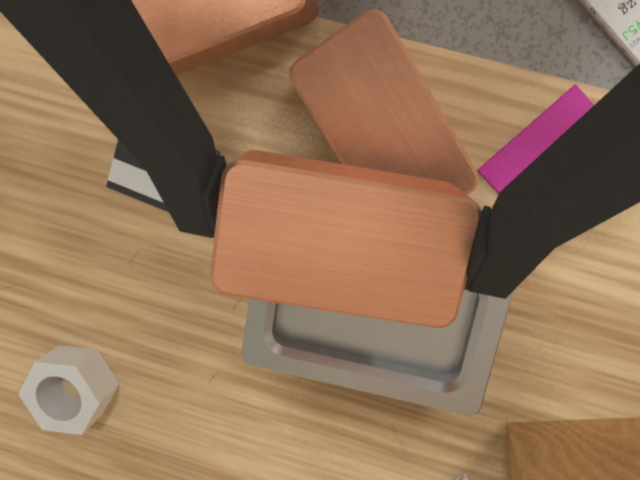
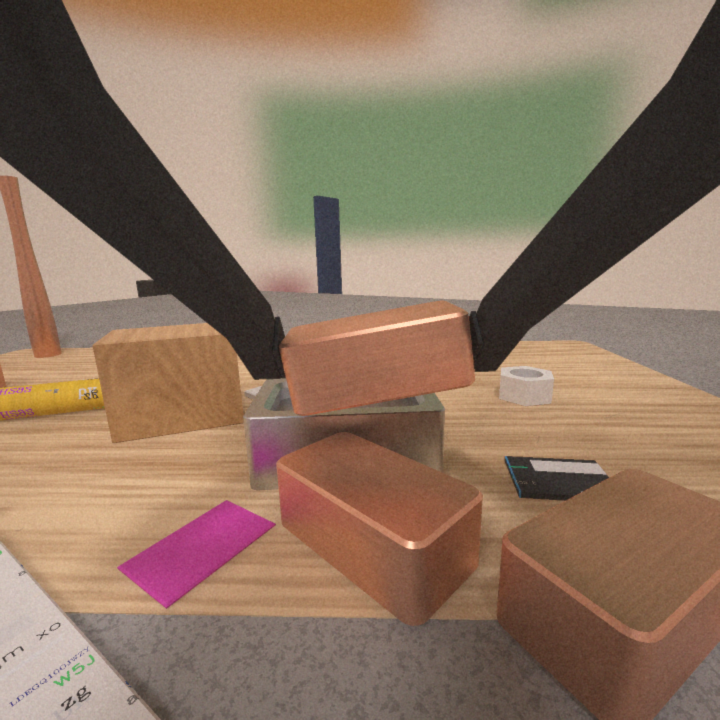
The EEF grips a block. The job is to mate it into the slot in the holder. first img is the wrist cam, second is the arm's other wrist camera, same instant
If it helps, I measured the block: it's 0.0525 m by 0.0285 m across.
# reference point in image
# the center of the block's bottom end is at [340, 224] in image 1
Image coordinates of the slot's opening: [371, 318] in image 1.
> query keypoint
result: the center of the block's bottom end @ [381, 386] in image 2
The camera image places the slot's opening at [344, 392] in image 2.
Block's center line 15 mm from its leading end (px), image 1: [342, 240]
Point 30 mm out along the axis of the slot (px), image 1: [362, 370]
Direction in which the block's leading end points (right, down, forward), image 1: [0.01, -0.27, 0.96]
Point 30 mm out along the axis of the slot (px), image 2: [341, 313]
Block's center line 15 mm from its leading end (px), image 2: [373, 339]
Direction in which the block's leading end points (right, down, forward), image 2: [0.17, 0.95, 0.26]
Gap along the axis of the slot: 10.8 mm
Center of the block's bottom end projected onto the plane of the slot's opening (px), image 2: [381, 418]
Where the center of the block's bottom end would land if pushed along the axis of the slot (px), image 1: [345, 215]
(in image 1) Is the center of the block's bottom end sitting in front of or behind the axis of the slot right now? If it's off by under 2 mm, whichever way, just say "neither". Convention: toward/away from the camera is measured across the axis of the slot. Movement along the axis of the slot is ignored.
In front
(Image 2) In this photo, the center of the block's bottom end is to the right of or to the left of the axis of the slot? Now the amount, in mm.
12.6 mm right
